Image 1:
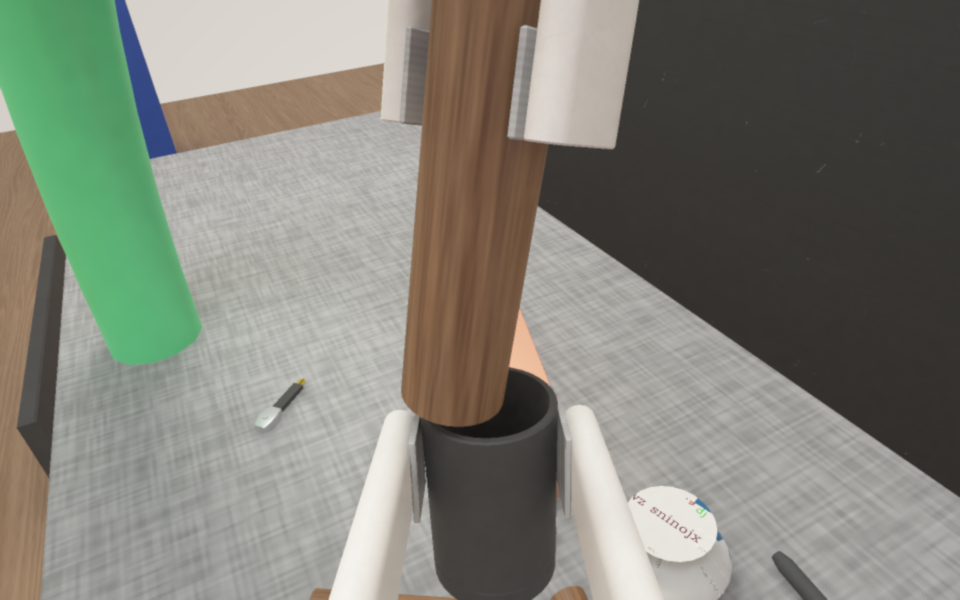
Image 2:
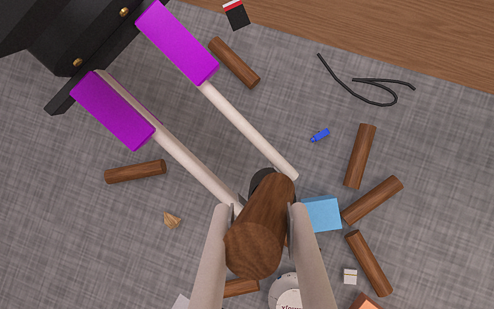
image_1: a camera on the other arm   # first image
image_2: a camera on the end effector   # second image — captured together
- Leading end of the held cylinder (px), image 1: (452, 392)
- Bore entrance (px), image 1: (488, 400)
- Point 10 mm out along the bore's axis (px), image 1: (486, 358)
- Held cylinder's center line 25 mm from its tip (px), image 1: (466, 281)
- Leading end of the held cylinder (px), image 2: (276, 189)
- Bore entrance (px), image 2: (271, 201)
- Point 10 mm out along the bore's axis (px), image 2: (272, 205)
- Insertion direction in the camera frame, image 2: [0.04, -0.09, 1.00]
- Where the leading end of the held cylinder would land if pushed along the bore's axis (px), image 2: (276, 188)
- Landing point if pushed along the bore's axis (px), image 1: (453, 411)
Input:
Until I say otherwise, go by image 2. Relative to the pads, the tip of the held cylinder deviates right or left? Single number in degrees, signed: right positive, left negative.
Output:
9
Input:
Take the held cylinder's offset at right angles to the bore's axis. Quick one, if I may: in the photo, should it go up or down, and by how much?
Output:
Down, 7.5 mm
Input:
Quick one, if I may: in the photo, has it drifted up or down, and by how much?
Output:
Up, 7.5 mm
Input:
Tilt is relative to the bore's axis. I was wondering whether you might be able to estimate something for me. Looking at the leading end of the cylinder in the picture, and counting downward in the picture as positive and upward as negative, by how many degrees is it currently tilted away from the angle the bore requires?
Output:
-4°
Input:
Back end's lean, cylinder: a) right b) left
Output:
b
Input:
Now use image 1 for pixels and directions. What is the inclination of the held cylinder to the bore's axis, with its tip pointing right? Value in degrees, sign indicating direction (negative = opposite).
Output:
-9
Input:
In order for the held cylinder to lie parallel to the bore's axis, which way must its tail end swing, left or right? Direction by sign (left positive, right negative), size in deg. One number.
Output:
9
